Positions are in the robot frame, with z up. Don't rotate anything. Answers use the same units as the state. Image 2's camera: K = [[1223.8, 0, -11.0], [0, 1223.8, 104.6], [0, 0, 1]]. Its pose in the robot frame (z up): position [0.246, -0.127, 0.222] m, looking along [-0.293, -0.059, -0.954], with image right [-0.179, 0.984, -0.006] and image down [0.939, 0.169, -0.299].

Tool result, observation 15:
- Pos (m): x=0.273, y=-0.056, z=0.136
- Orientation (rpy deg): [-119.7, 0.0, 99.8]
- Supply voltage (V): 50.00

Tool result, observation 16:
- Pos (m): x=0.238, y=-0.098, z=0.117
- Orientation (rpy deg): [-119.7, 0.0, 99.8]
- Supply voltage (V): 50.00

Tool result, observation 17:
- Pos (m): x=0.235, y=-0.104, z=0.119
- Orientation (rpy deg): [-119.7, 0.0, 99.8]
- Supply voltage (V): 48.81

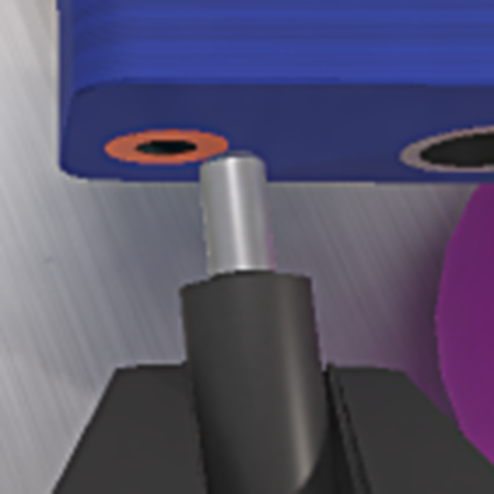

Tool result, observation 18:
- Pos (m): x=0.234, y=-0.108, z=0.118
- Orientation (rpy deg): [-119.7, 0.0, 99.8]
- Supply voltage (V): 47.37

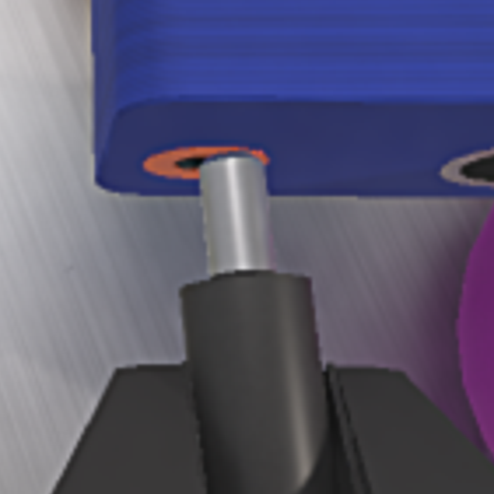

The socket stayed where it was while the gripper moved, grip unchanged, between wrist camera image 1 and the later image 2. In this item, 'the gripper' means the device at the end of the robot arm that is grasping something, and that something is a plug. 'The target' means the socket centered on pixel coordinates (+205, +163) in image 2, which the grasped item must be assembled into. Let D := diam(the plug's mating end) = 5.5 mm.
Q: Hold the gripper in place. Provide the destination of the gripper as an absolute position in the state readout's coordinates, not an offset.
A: x=0.234, y=-0.108, z=0.118
